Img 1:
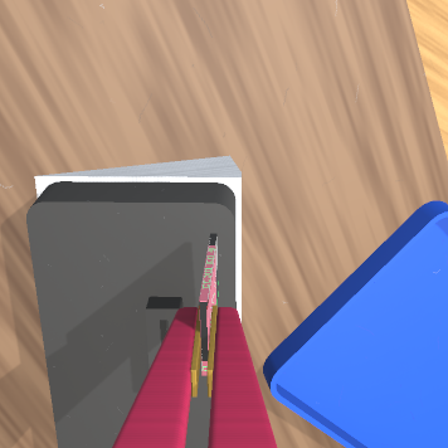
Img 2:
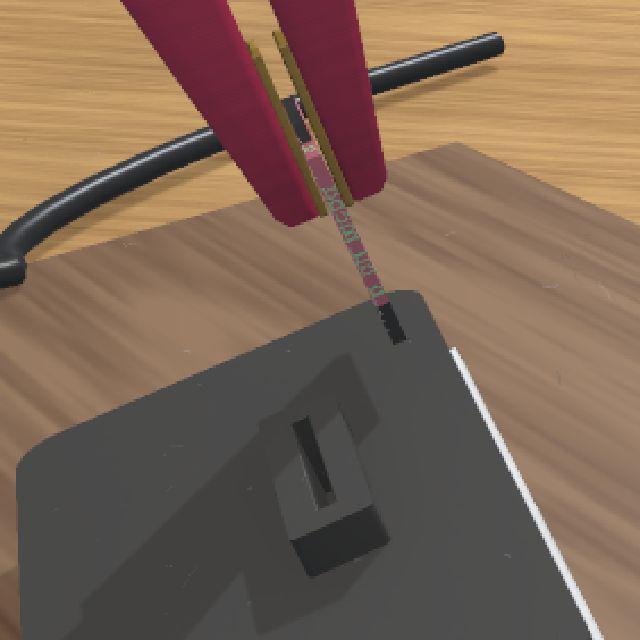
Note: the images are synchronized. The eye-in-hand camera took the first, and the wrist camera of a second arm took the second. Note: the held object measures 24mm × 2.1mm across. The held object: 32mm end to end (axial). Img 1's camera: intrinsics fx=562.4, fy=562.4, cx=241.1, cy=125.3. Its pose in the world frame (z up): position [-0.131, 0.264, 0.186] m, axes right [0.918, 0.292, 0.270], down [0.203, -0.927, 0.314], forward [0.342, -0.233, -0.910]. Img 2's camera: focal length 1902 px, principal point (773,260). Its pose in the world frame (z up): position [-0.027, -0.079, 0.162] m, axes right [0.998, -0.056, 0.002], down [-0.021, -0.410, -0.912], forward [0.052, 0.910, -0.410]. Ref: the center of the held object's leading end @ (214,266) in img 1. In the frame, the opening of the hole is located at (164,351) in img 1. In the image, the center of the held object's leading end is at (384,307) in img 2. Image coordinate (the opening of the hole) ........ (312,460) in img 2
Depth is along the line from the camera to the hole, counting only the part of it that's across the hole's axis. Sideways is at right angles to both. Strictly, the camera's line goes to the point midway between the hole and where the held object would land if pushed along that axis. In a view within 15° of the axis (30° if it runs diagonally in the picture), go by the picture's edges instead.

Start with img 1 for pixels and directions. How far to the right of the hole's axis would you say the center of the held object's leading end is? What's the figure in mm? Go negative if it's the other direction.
11.2

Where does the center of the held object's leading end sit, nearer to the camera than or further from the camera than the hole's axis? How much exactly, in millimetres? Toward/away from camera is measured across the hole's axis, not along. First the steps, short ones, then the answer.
Img 1: leading end at (214,266), hole at (164,351)
Img 2: leading end at (384,307), hole at (312,460)
Let g be the gap along the axis, d the offset away from img 1's camera, and s the offset to the right in img 1
s ≈ 11.2 mm
In img 1 it looks -26.2 mm out along the axis: 0.66 g + 0.75 d - 0.03 s = -26.2
In img 2 it looks 15.9 mm out along the axis: 0.87 g - 0.48 d - 0.12 s = 15.9
Solving: g = 0.5 mm, d = -35.0 mm
=> nearer, 35.0 mm

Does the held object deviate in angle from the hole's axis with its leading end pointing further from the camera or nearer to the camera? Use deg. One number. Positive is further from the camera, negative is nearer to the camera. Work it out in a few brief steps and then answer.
If it were straight, the held object would be seen about 33° from end-on
It's seen about 35° from end-on
Its back end leans 35 - 33 = 2° further from the camera, so its leading end points nearer to the camera
=> -2
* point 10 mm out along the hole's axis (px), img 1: (160,373)
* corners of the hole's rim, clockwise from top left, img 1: (159,320), (167,320), (170,380), (162,380)
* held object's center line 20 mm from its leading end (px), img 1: (208,309)
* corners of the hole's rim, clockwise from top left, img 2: (290,422), (307,415), (335,501), (317,509)
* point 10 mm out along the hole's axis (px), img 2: (283,400)
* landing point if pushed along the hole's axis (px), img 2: (385,310)
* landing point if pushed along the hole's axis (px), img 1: (214,266)
